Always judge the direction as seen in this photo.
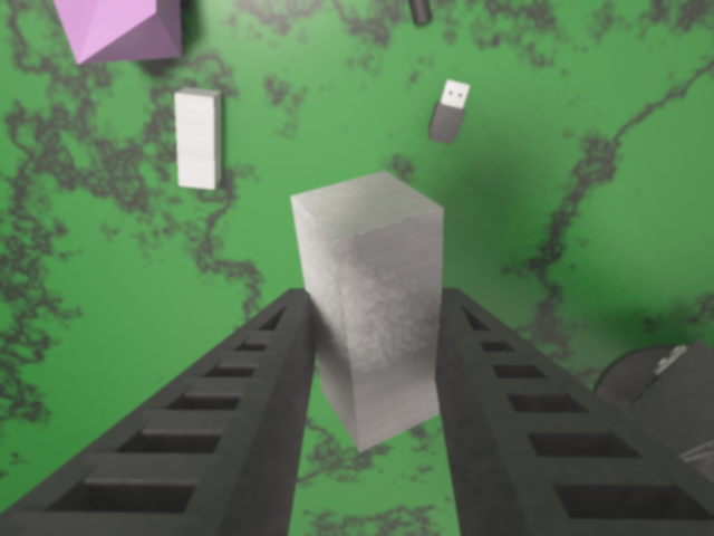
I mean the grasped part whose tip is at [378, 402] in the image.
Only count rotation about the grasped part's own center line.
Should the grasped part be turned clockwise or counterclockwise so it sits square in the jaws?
clockwise

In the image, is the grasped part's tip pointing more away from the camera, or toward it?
away
